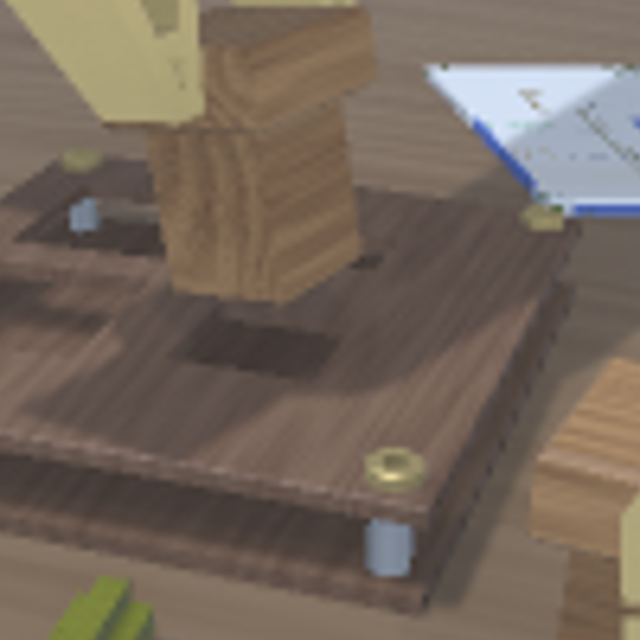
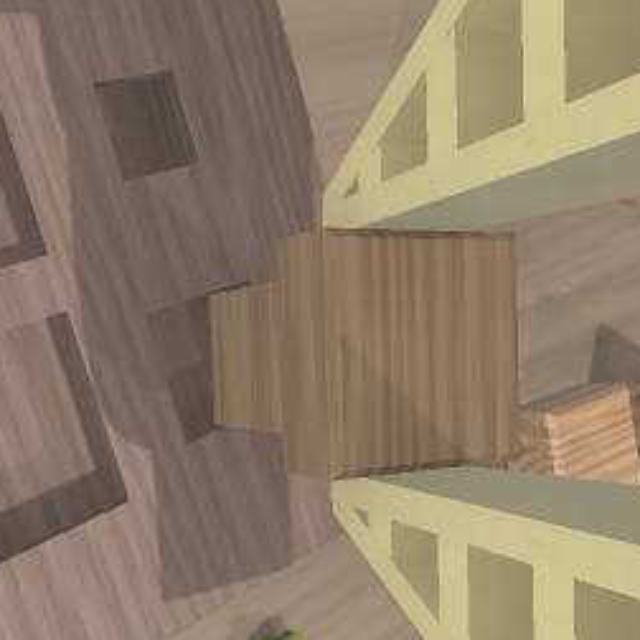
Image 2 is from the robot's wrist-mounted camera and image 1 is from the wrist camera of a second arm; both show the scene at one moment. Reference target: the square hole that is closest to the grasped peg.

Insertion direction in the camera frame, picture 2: [-0.51, 0.03, 0.86]
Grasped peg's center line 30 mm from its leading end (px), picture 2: (416, 351)
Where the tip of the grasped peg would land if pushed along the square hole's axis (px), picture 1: (267, 343)
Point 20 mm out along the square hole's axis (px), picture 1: (265, 196)
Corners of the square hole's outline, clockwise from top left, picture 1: (220, 301), (357, 322), (311, 382), (165, 358)
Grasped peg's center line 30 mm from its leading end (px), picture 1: (232, 45)
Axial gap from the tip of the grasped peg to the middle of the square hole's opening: 10.0 mm
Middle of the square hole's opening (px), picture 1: (263, 339)
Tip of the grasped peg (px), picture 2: (267, 357)

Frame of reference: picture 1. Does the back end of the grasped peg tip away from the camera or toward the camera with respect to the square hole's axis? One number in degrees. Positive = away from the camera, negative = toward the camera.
3.1
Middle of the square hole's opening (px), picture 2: (219, 359)
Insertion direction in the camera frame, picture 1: [-0.01, 0.79, 0.61]
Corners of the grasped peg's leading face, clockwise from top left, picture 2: (209, 295), (318, 294), (322, 416), (214, 424)
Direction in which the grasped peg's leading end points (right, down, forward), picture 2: [-0.37, -0.03, 0.93]

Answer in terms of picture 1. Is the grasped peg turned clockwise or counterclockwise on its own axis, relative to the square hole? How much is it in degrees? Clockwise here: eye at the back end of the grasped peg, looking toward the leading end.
Clockwise, 16.2 degrees
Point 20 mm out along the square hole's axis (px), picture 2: (311, 347)
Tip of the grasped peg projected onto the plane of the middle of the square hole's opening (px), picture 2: (225, 362)

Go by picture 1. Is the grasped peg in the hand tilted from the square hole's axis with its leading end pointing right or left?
Right

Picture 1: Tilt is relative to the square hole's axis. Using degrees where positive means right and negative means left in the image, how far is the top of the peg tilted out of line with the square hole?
-8.9°
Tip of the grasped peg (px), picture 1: (268, 272)
